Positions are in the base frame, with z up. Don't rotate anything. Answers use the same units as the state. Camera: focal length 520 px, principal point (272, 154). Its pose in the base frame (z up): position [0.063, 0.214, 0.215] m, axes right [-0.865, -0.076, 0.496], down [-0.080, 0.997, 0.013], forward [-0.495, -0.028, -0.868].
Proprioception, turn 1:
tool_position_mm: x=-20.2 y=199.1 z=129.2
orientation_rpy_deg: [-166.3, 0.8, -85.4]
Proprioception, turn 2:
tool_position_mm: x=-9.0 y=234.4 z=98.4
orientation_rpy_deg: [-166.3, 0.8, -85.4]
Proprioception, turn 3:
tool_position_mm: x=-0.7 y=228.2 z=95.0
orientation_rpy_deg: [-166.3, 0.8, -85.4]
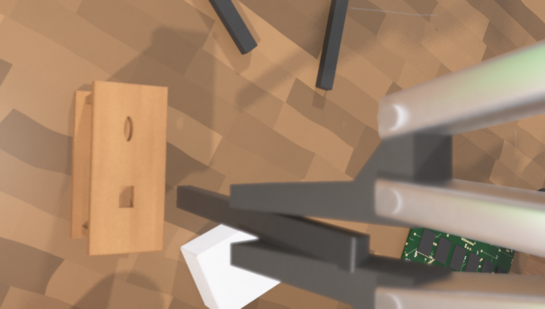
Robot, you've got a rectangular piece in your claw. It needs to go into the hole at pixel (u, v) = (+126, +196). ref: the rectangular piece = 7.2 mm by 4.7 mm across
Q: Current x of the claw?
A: -0.7 mm

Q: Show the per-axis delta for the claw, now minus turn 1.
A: x=19.5 y=29.1 z=-34.2

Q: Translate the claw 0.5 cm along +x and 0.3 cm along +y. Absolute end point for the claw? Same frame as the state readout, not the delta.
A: x=4.3 y=231.2 z=95.0

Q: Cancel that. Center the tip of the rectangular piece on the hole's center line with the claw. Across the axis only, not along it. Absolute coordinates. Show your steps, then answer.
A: Now at x=-0.7 y=228.2 z=95.0
Move by x=15.6 y=1.8 z=0.0
x: -0.7 + 15.6 = 14.9
y: 228.2 + 1.8 = 230.0
z: 95.0 + 0.0 = 95.0
Final answer: x=14.9 y=230.0 z=95.0
